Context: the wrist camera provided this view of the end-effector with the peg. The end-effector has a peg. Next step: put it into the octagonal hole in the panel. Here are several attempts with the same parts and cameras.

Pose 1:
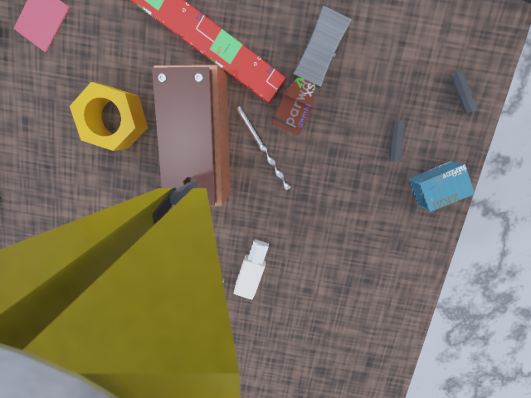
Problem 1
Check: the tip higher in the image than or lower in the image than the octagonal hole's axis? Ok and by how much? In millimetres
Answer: 0.4 mm lower
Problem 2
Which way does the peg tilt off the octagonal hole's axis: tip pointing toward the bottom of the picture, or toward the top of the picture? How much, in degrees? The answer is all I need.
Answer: 1° down
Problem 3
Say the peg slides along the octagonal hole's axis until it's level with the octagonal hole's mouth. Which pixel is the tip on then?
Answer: (196, 184)

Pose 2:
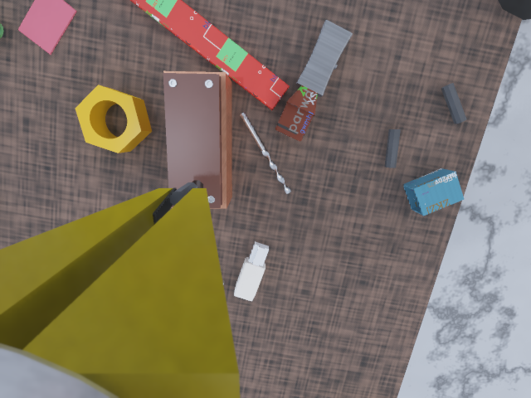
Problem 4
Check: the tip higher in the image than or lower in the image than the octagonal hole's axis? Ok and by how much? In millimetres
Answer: 1.7 mm higher
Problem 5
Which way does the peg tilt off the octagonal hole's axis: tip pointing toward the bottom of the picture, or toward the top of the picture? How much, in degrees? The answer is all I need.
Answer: 0°
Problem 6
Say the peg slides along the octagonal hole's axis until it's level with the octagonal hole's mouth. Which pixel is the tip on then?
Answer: (197, 184)

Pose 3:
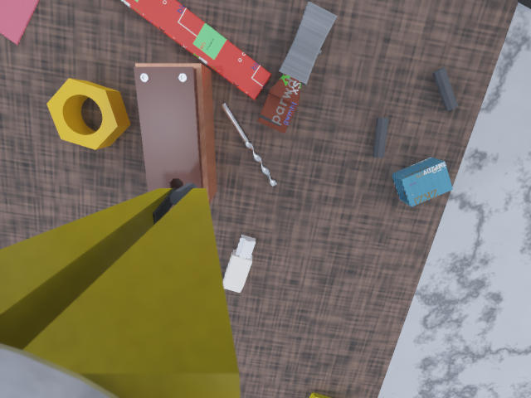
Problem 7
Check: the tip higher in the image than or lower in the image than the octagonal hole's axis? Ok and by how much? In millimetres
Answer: 0.5 mm higher
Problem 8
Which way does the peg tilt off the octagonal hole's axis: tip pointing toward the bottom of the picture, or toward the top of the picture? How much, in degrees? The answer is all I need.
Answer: 6° down
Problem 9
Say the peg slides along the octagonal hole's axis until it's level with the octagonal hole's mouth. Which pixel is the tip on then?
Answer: (195, 184)

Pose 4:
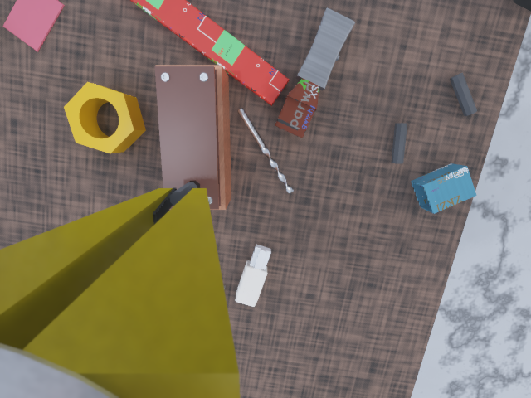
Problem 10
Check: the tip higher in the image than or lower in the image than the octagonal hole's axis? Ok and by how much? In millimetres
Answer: 0.0 mm
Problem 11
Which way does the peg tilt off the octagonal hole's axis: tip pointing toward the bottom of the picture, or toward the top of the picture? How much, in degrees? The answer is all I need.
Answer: 0°
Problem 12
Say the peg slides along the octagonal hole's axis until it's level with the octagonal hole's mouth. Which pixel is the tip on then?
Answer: (193, 187)

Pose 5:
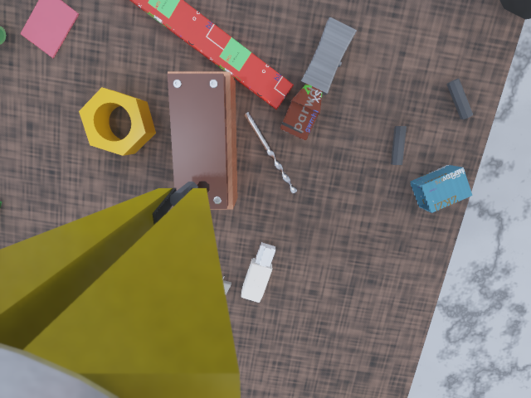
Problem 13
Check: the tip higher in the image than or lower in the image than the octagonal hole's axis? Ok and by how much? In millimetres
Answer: 2.4 mm higher
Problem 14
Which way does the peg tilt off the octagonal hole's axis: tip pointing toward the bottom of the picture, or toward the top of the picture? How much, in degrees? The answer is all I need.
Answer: 2° up
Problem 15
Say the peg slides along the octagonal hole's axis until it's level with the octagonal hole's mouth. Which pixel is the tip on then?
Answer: (196, 183)

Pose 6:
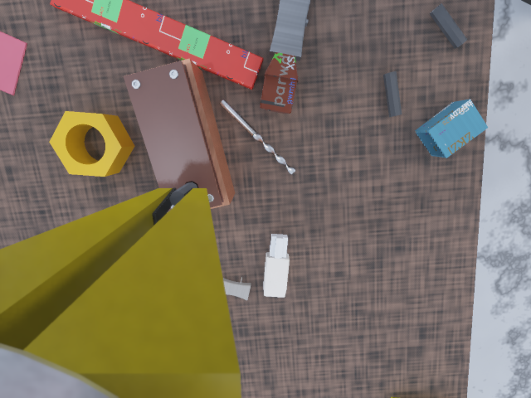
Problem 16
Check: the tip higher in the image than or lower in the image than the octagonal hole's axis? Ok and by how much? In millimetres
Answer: 0.2 mm lower
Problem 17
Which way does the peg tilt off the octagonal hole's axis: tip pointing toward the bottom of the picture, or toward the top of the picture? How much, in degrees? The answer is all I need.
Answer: 0°
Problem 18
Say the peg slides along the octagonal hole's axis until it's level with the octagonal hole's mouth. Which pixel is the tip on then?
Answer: (191, 188)
